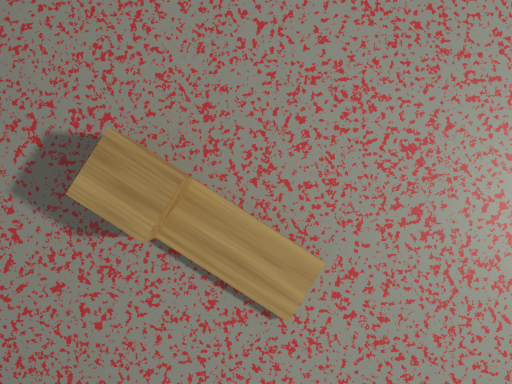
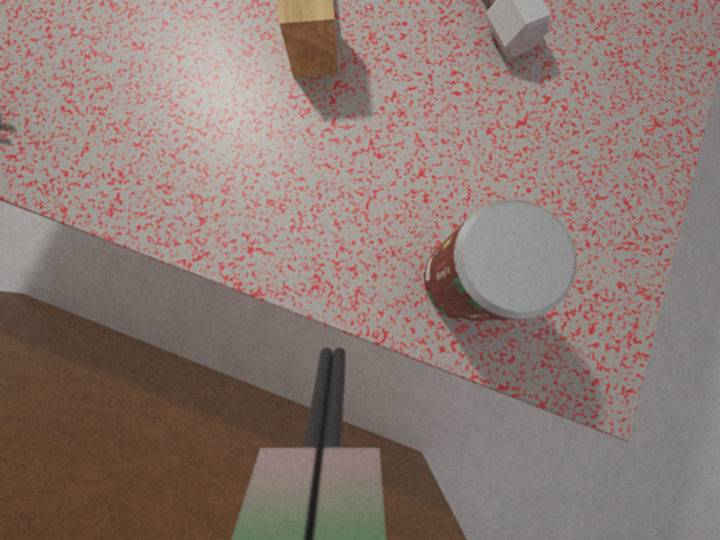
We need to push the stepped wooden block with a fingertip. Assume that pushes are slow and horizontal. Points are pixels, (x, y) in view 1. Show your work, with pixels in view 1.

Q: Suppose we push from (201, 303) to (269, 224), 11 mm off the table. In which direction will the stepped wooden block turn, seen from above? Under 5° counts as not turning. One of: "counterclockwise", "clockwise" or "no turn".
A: Center of mass: (171, 207)
Looking along the push, its line passes 53 mm right of the center of mass.
Pushing on the right turns it counterclockwise.
Answer: counterclockwise
